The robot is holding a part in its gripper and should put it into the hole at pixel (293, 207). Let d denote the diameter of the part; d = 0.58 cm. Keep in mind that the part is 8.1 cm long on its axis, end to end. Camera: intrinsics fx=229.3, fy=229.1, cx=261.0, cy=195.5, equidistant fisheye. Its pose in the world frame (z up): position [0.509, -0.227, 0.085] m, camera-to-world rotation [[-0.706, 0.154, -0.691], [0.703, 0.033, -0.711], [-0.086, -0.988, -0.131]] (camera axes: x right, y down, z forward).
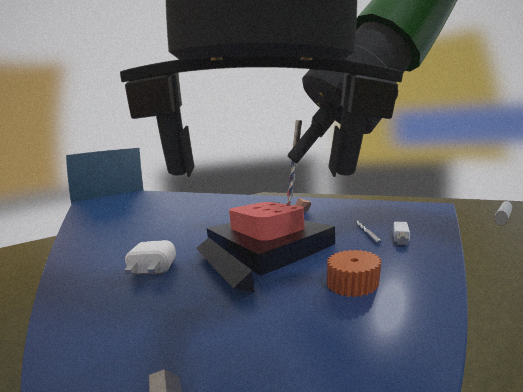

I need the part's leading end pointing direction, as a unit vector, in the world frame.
[-0.06, -0.29, -0.96]
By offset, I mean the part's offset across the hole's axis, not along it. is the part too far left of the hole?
yes
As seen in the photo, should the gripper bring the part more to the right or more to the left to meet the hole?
It should bring it more to the right.
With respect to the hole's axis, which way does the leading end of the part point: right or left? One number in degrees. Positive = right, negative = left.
-11
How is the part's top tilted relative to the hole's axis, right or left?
right
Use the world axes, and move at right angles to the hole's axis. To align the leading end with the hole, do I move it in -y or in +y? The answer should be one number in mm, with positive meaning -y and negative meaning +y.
2
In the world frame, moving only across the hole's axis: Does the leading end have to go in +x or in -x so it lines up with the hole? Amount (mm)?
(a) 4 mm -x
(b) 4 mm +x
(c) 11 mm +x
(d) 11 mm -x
d
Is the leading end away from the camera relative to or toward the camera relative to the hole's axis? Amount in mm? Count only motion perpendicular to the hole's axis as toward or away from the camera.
Can't tell exactly from this view: somewhere between 28 mm toward and 6 mm toward. I'd look again from closer, or from another side.
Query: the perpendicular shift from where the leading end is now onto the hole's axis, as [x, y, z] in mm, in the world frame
[-10.6, -1.8, 0.0]
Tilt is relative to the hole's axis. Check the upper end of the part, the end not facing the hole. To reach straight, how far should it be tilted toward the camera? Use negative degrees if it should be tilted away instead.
-13°
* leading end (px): (288, 205)
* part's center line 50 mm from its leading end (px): (295, 154)
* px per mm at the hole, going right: 1.0
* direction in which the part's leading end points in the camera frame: [-0.08, 0.93, 0.37]
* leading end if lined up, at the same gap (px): (293, 203)
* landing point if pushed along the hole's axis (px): (288, 210)
